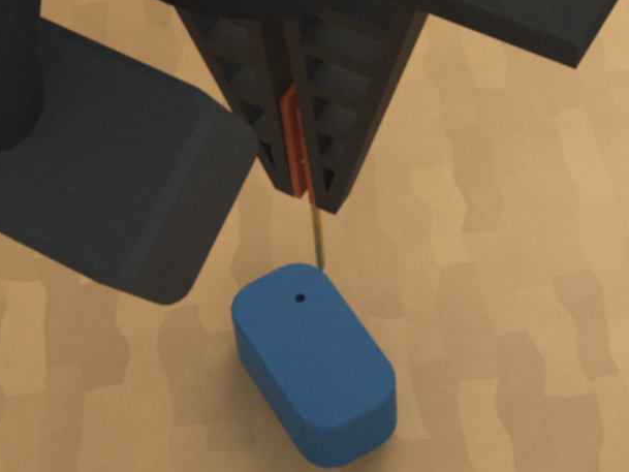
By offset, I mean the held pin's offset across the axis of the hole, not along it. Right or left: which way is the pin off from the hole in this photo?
It's off to the right.

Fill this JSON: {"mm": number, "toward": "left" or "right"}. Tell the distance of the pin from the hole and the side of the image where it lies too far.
{"mm": 5.6, "toward": "right"}

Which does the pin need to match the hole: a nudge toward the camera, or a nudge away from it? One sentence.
It needs a nudge away from the camera.

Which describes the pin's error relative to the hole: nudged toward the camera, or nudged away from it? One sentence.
It's nudged toward the camera.

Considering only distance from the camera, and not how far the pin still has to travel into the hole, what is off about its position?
It is too close to the camera
